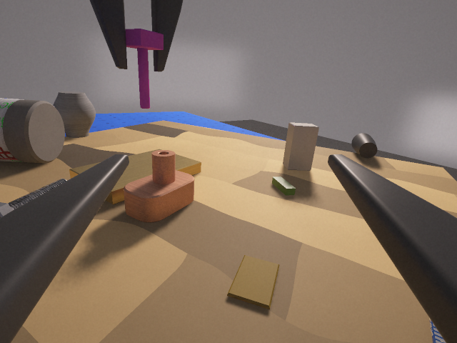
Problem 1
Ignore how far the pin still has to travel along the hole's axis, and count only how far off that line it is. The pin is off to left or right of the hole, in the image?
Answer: Left

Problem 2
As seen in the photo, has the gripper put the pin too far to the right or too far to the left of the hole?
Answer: It has put it too far to the left.

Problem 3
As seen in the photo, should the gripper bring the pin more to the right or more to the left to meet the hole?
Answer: It should bring it more to the right.
